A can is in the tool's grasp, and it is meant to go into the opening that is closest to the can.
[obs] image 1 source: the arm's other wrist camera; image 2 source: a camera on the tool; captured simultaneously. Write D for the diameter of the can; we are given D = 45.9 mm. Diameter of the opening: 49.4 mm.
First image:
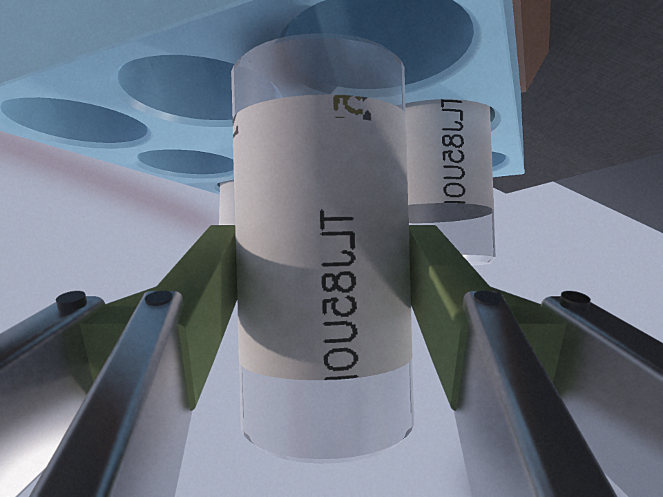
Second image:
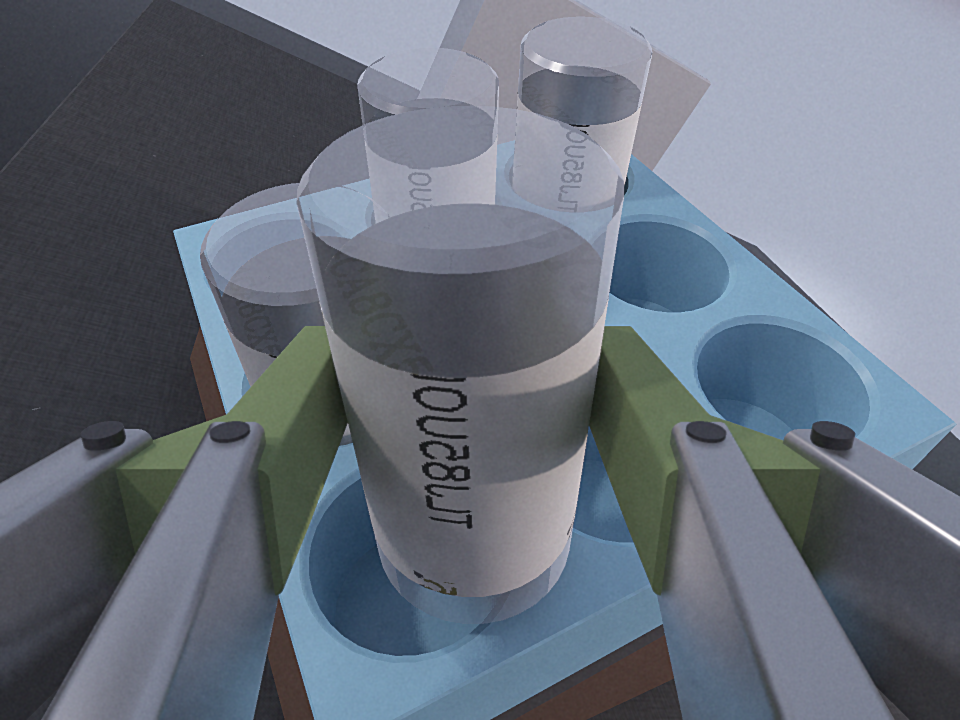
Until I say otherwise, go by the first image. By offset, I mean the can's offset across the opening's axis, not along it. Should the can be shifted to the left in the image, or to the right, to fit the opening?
It should be shifted to the right.

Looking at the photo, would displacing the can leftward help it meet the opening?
No

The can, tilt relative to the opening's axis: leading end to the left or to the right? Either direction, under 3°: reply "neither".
neither

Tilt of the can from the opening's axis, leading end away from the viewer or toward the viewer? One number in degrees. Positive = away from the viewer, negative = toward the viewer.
-6
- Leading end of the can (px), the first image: (317, 70)
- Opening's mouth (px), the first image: (376, 55)
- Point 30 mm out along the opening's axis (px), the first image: (378, 164)
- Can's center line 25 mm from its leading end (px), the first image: (320, 162)
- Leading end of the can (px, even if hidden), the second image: (473, 533)
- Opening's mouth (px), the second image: (409, 546)
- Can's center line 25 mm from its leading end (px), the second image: (471, 471)
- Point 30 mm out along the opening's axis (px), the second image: (399, 483)
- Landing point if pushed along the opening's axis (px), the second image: (473, 540)
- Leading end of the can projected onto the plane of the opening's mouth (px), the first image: (317, 58)

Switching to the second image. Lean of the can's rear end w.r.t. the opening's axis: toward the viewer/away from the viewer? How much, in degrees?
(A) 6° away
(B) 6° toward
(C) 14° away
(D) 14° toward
A
